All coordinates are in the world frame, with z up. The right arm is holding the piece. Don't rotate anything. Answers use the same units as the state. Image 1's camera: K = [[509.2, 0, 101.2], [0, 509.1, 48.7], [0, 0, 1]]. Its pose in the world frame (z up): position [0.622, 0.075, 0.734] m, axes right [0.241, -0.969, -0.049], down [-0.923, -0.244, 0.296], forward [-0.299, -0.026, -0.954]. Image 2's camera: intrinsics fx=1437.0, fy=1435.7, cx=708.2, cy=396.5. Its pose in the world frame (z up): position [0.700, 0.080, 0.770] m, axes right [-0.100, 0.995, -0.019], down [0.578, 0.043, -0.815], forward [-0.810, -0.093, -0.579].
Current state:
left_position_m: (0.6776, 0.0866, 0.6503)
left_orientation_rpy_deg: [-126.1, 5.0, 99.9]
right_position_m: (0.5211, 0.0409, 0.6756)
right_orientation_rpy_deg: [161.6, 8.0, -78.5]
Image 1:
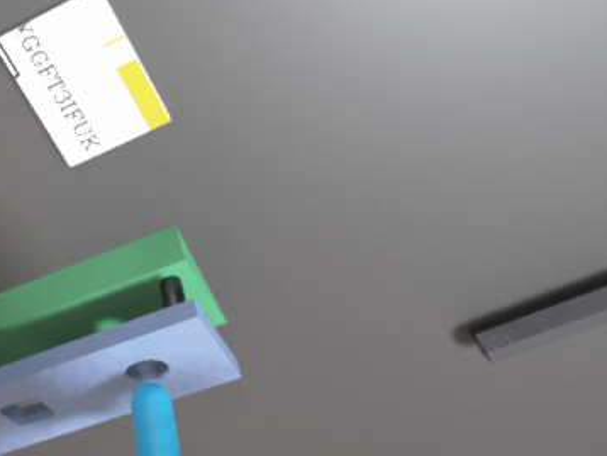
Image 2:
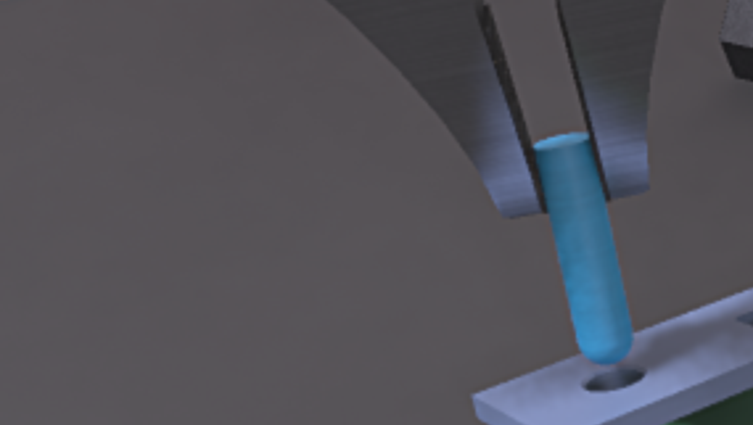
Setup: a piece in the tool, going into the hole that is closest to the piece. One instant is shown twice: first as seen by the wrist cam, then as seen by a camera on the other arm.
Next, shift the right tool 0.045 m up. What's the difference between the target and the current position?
(0.0000, 0.0000, 0.0450)

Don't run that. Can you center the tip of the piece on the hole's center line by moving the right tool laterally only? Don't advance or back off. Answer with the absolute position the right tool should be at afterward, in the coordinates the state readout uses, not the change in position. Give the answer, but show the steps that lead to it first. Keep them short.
Now at (0.5211, 0.0409, 0.6756)
Move by (0.0000, -0.0001, 0.0000)
x: 0.5211 + 0.0000 = 0.5211
y: 0.0409 - 0.0001 = 0.0408
z: 0.6756 + 0.0000 = 0.6756
Final answer: (0.5211, 0.0408, 0.6756)
